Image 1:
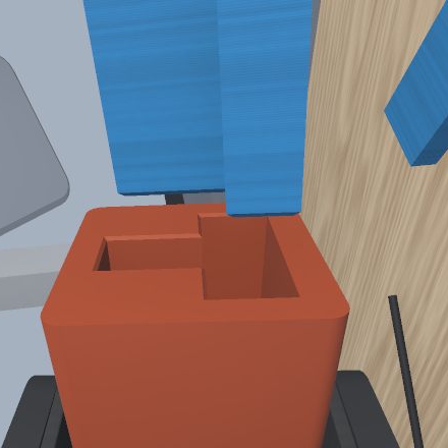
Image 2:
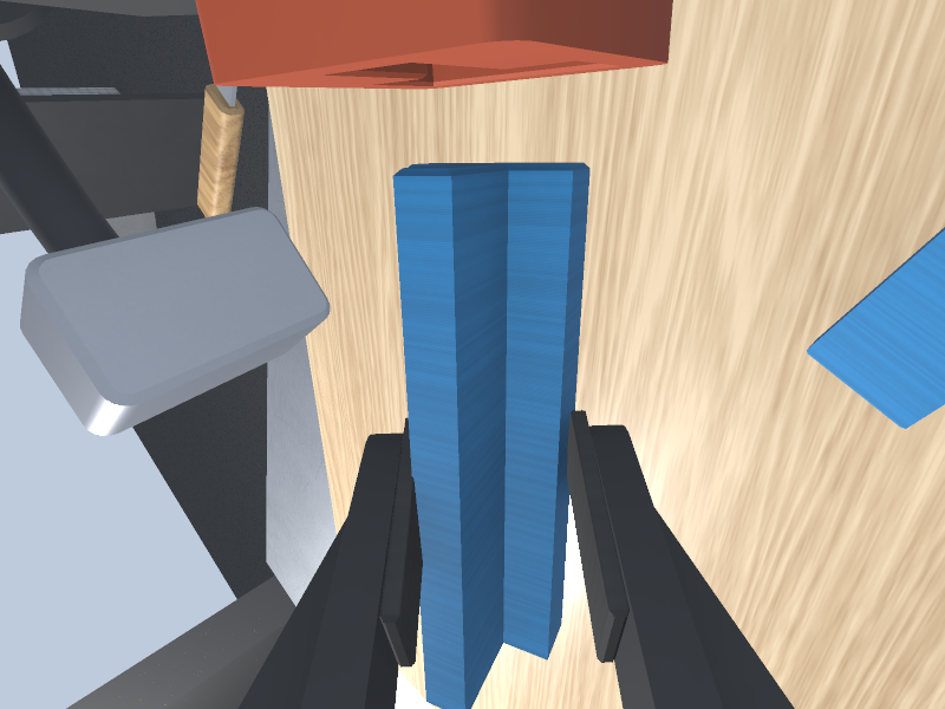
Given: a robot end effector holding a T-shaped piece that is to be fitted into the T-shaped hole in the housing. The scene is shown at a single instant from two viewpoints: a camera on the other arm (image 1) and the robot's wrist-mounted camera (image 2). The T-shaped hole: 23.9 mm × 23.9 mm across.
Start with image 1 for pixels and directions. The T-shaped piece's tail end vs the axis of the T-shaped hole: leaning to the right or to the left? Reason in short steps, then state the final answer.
Tip at (207, 185)
10 mm back along its center line: (201, 97)
If it were straight, that would be at (207, 96)
The difference has a component of 5.7 px to the left
At about 9.12 px/mm, that's 5.7 / 9.12 = 0.6 mm
Its tail end leans asin(0.6 / 10) = 3° that way, so its tip points to the right
Answer: Left
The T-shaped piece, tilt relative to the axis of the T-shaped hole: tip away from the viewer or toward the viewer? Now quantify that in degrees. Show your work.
Tip at (207, 185)
10 mm back along its center line: (201, 97)
If it were straight, that would be at (207, 96)
The difference has a component of 0.1 px toward the viewer
At about 1.59 px/mm, that's 0.1 / 1.59 = 0.1 mm
Its tail end leans asin(0.1 / 10) = 1° that way, so its tip points away from the viewer
Answer: 1 degree away
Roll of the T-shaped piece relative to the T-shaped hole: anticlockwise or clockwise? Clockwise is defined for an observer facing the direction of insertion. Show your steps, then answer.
Across its tip, its midline runs from (130, 188) to (290, 181)
Matched to the T-shaped hole, that would run from (128, 193) to (288, 177)
So it's rolled about 9° clockwise
Answer: Clockwise
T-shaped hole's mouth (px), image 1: (190, 249)
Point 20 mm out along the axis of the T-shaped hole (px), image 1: (186, 84)
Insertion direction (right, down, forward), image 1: [0.04, 0.83, 0.55]
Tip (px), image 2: (470, 165)
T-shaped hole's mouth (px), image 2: (453, 74)
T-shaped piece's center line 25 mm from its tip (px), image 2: (473, 377)
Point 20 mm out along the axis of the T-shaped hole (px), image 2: (466, 272)
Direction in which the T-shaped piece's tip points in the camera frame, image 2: [-0.01, -0.93, -0.36]
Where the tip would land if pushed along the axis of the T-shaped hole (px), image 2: (466, 74)
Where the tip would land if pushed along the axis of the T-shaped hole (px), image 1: (207, 249)
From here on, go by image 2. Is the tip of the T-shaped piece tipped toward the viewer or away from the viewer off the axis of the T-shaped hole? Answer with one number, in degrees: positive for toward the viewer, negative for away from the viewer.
-3
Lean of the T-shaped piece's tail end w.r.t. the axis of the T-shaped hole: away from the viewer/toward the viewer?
Toward
